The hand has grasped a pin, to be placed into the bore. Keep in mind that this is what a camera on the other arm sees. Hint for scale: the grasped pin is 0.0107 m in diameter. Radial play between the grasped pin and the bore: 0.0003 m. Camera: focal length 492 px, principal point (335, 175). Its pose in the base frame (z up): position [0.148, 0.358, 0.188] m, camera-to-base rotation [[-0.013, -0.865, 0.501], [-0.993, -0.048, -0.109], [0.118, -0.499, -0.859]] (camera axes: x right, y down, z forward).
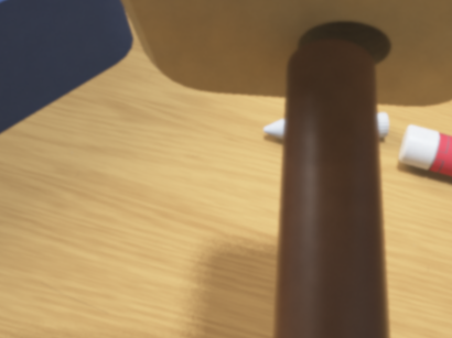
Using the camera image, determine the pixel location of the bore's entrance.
(344, 48)
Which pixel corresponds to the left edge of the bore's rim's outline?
(297, 47)
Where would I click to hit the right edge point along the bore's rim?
(390, 49)
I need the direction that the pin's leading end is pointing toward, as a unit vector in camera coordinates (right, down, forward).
[-0.01, -0.89, 0.46]
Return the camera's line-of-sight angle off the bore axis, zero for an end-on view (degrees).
59°
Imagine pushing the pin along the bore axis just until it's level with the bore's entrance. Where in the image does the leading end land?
(331, 52)
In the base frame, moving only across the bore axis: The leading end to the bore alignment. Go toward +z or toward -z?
+z
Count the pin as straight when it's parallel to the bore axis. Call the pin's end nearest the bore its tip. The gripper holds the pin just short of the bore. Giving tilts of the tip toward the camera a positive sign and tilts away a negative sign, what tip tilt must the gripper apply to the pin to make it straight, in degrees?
+11°
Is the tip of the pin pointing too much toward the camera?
No
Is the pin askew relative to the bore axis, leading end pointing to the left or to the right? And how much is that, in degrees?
left, 1°
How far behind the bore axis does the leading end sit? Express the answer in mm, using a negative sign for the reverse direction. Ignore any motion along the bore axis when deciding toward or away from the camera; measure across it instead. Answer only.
1
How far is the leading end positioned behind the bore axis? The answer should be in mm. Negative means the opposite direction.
1
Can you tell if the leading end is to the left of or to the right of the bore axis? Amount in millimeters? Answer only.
left, 2 mm
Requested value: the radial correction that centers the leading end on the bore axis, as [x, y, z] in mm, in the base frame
[-0.3, -1.5, 1.1]
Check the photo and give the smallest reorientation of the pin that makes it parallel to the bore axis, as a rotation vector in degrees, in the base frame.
[0, -11, 0]
